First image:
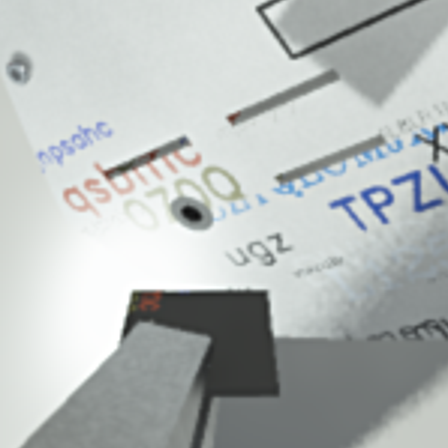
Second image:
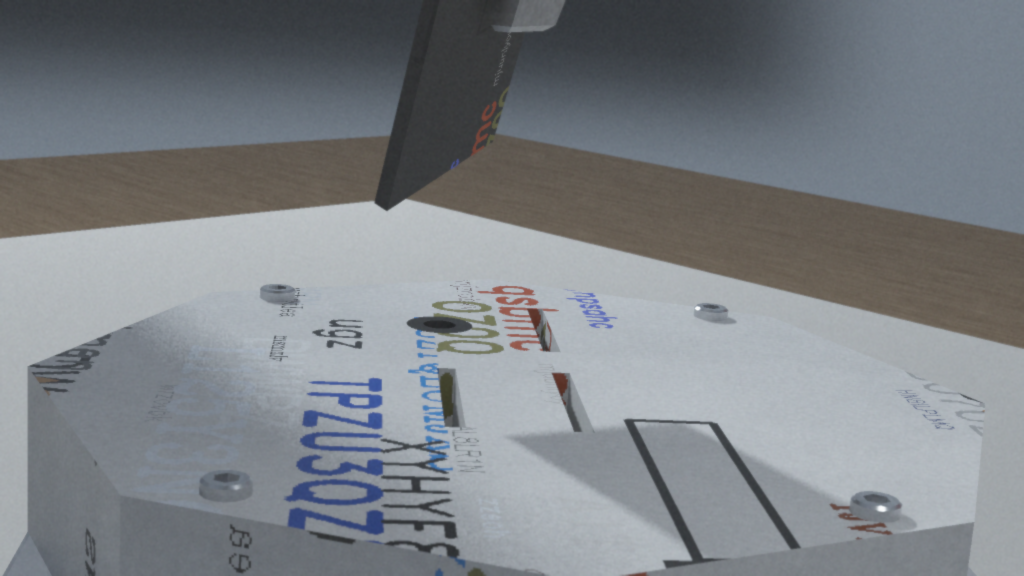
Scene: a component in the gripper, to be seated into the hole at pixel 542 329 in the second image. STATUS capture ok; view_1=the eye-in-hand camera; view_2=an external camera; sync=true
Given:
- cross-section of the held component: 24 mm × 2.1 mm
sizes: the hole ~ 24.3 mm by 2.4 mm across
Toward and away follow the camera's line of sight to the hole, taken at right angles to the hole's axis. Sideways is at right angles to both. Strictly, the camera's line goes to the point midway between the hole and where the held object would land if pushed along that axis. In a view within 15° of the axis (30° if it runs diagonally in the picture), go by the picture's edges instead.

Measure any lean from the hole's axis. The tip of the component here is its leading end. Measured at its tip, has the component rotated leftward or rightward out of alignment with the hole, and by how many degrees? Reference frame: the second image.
Leftward, 11°
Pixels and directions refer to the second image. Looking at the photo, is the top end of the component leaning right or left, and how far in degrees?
Right, 11°
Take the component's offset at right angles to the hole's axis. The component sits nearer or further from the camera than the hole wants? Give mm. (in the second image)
Nearer, 12.1 mm.
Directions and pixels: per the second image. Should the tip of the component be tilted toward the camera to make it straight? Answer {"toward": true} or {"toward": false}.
{"toward": true}
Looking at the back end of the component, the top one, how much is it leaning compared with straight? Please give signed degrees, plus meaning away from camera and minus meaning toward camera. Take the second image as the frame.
-27°
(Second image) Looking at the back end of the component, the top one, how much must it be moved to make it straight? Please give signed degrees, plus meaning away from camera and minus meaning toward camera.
+27°
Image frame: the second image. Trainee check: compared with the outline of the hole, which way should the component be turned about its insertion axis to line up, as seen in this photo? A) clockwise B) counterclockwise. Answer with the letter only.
B
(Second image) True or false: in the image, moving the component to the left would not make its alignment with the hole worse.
False
